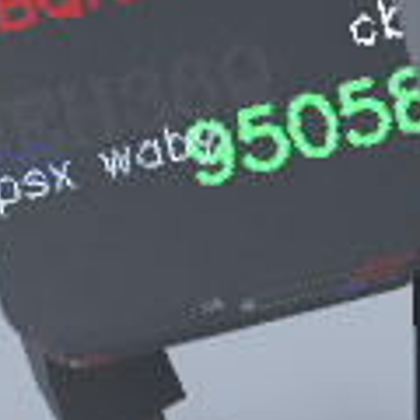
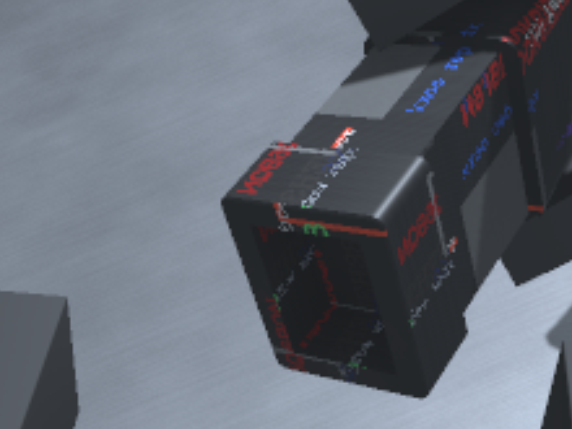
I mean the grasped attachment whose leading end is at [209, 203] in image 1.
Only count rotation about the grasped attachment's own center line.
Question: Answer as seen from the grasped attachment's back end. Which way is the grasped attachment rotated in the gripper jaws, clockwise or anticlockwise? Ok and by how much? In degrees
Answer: anticlockwise, 19.9 degrees
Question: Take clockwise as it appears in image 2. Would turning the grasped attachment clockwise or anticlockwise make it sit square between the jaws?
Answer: anticlockwise
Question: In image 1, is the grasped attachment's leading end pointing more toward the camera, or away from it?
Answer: away
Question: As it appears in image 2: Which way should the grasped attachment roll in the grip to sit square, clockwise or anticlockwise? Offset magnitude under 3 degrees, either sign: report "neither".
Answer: anticlockwise
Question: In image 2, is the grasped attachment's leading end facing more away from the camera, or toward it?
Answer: toward
